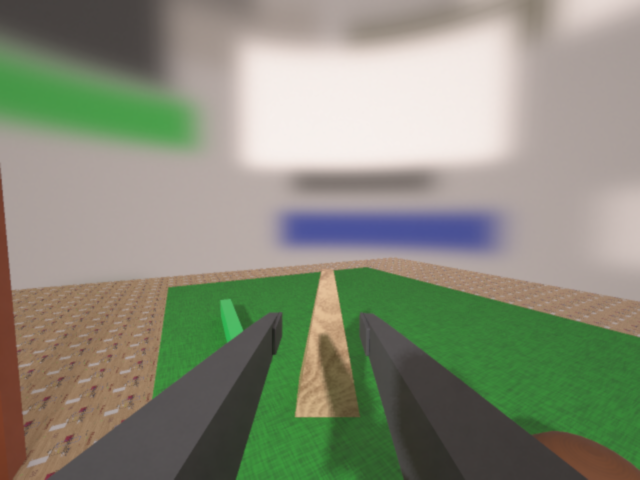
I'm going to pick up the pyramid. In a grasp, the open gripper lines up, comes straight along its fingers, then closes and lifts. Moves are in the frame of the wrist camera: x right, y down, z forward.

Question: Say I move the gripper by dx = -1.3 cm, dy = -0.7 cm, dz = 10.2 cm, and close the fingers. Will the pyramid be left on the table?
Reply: Yes

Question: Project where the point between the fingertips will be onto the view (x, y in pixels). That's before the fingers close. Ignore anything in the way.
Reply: [307, 284]

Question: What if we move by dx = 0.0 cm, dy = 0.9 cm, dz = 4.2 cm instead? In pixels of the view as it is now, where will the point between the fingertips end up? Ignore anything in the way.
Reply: [320, 318]

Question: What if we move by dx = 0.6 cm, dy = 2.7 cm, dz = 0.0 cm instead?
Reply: [330, 367]

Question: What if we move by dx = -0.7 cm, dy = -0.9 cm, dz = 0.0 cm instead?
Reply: [310, 309]

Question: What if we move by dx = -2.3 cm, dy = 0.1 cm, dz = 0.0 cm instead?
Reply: [283, 325]
